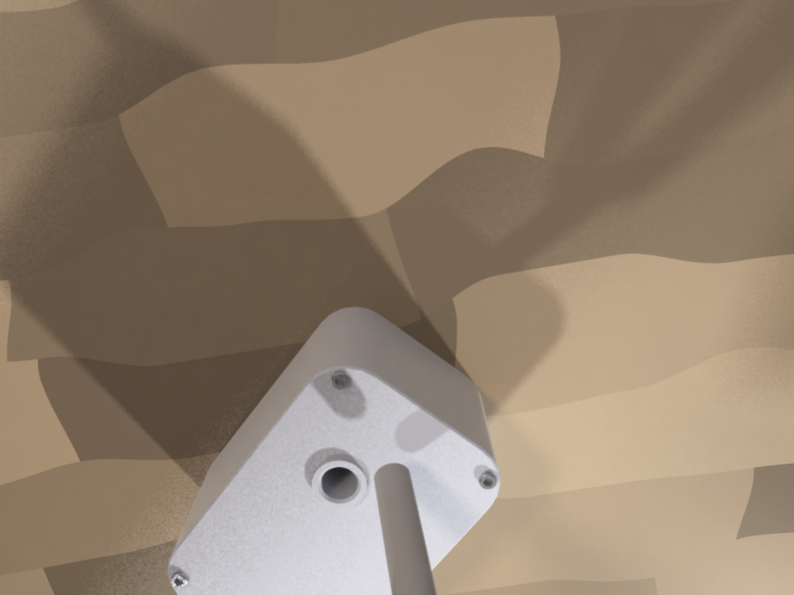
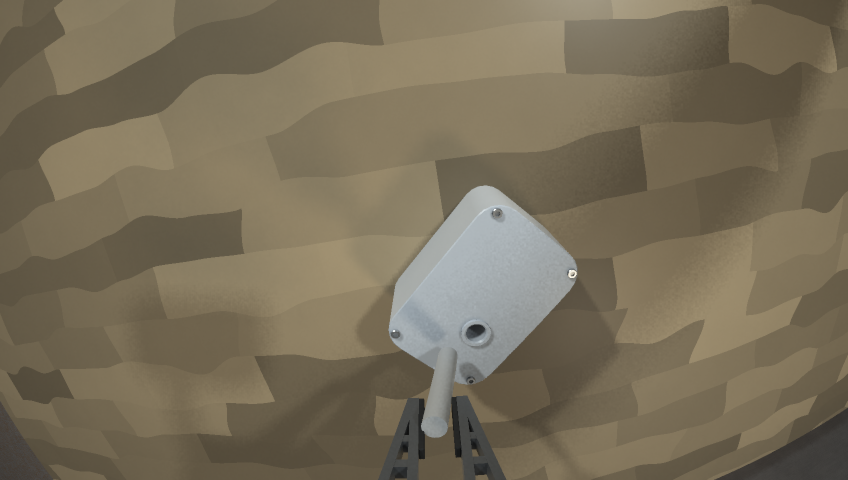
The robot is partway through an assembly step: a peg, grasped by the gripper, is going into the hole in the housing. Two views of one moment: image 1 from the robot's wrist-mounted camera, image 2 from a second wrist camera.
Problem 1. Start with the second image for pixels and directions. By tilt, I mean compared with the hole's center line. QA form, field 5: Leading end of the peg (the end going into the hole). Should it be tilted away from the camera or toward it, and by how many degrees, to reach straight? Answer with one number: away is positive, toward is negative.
-10°

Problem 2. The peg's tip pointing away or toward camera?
away

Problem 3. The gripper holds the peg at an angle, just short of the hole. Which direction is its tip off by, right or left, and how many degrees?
Right, 6 degrees

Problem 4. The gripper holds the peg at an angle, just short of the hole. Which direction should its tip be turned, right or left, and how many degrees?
Left, 6 degrees

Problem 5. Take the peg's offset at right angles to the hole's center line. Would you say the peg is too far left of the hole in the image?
Yes

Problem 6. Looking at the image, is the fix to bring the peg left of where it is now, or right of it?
The fix is to bring it right.

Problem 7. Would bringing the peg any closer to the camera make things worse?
No

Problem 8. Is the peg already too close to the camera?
No
